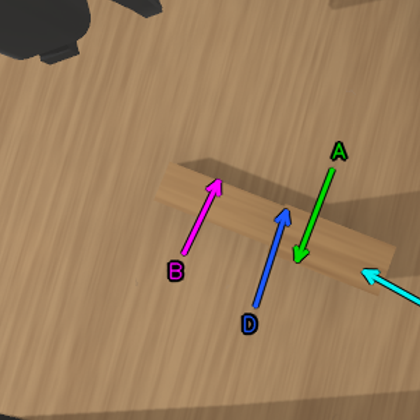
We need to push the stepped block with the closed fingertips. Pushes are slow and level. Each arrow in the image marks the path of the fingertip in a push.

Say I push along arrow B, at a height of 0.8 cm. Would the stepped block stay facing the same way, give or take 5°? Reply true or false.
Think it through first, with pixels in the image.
The push goes from (184, 253) to (218, 181).
In the image, it goes mostly up.
The center of mass is at (306, 238).
The push's line passes left of the center of mass.
Pushing up, left of the center of mass, turns it clockwise.
Answer: false
